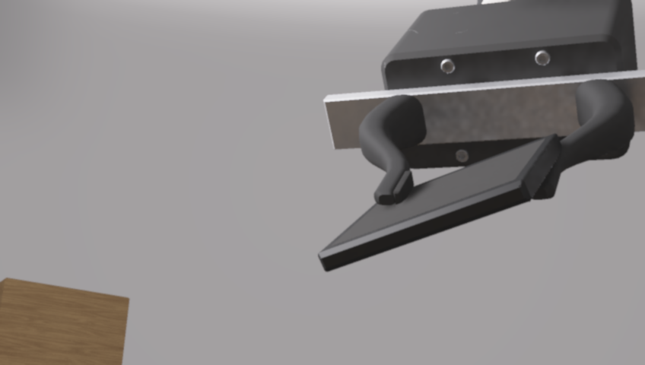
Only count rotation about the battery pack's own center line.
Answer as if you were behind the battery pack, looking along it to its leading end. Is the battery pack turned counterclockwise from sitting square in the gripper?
No
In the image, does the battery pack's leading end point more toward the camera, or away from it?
Toward
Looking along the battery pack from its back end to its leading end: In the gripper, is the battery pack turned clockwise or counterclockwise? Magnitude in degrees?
Clockwise, 17.6 deg
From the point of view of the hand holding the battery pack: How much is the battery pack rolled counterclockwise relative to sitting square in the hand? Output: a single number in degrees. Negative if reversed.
-17.6
